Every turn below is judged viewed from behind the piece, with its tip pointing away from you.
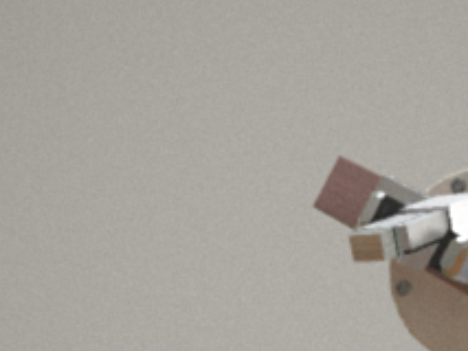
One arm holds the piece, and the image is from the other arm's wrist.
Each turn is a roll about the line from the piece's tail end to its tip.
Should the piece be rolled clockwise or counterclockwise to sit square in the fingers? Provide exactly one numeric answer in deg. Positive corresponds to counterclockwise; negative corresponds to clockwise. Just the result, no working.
30
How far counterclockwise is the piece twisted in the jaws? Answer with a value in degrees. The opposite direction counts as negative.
-30
